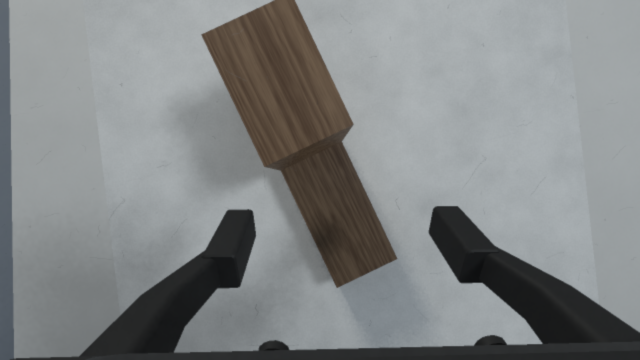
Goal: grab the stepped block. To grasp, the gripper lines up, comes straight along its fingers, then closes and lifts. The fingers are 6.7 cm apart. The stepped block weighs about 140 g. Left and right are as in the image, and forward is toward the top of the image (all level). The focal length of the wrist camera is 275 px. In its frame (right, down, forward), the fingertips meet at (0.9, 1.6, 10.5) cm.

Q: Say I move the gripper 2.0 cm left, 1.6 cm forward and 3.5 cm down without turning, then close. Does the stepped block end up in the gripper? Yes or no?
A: No

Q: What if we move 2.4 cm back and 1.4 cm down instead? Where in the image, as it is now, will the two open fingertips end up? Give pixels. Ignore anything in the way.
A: (262, 274) and (417, 271)

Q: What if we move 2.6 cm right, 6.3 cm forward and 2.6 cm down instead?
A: (321, 81) and (461, 80)

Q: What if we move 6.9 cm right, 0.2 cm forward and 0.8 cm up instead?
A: (446, 221) and (632, 218)

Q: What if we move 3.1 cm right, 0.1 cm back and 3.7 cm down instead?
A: (331, 212) and (459, 210)

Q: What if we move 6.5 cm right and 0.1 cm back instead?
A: (424, 225) and (596, 222)

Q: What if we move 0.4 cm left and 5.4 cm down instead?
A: (269, 208) and (385, 206)

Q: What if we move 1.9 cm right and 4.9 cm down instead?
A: (308, 208) and (427, 206)

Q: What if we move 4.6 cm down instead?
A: (273, 209) and (395, 207)
